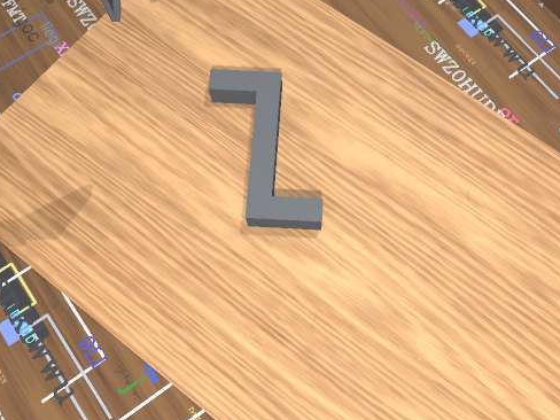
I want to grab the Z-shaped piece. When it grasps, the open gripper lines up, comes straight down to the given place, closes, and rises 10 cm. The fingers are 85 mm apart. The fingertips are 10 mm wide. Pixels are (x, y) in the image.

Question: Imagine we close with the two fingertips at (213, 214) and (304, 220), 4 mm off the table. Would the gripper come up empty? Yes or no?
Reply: Yes
